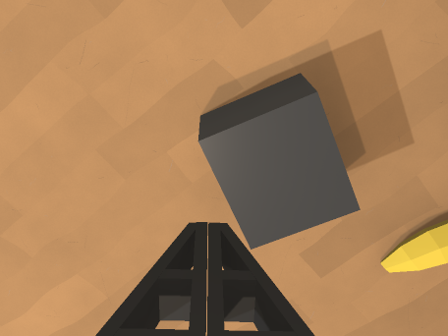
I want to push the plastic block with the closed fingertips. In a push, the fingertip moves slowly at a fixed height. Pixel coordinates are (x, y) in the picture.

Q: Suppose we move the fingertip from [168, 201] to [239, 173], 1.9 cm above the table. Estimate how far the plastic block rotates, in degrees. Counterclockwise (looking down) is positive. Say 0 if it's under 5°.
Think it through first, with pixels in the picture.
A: In the picture, it goes mostly right.
The center of mass is at [275, 160].
The push's line passes through the center of mass.
Pushing right, through the center of mass, slides it with almost no turn.
Answer: 0
